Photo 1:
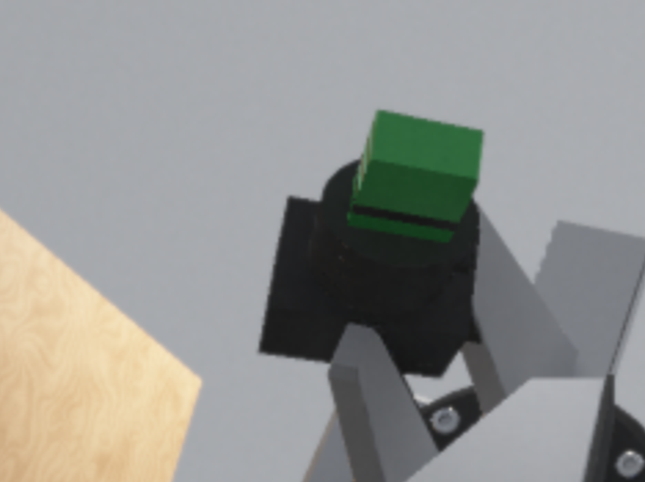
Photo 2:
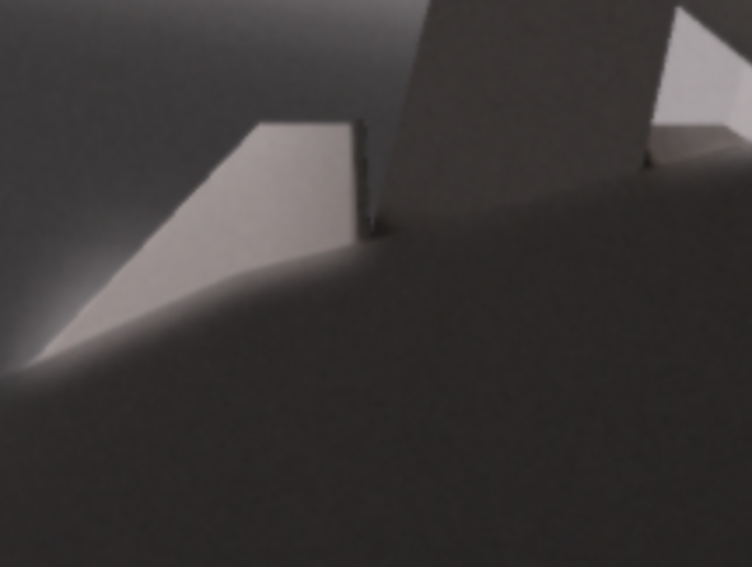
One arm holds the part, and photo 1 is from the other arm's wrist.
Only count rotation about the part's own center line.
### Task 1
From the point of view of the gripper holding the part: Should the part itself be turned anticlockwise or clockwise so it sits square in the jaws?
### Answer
Anticlockwise
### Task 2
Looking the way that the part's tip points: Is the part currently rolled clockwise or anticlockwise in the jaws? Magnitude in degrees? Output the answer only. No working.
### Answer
Clockwise, 14 degrees
